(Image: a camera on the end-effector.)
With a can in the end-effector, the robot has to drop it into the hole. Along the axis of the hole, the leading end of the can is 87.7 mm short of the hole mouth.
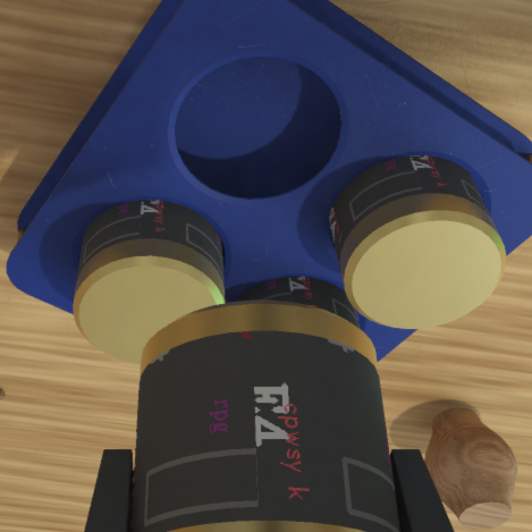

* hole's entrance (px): (258, 134)
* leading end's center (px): (256, 355)
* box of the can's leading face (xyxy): [152, 300, 363, 399]
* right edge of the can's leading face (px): (363, 349)
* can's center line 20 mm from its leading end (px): (260, 452)
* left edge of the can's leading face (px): (153, 359)
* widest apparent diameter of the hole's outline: 168 px
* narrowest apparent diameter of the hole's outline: 141 px
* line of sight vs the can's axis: 63 degrees
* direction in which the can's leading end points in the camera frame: [0.02, -0.81, 0.59]
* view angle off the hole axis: 33 degrees
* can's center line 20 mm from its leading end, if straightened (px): (264, 438)
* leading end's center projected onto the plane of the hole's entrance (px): (235, 123)
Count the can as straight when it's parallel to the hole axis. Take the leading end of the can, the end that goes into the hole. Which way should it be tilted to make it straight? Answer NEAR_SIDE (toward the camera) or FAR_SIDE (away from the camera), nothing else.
FAR_SIDE
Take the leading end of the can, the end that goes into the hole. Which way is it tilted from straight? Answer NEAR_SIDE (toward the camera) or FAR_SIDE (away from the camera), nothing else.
NEAR_SIDE
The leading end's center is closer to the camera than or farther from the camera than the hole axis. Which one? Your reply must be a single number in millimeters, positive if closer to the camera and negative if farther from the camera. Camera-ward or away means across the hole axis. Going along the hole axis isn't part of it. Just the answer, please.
4
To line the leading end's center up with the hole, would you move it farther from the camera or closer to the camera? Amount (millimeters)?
4 mm farther
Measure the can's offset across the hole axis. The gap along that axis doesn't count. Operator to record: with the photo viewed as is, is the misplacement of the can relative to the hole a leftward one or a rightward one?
Leftward
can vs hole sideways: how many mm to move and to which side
6 mm, right
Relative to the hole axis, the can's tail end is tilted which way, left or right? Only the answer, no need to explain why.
left
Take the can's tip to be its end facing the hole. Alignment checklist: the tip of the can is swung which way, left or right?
right
